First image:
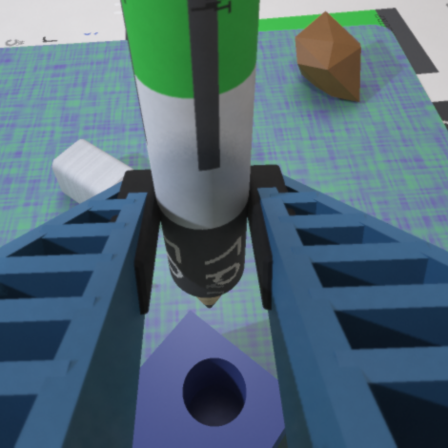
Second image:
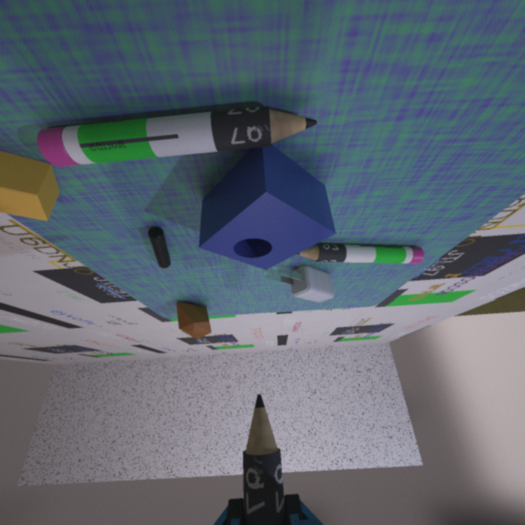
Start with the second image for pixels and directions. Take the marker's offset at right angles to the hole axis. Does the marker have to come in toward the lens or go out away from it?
out

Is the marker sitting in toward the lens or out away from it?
in

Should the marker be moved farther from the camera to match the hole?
Yes
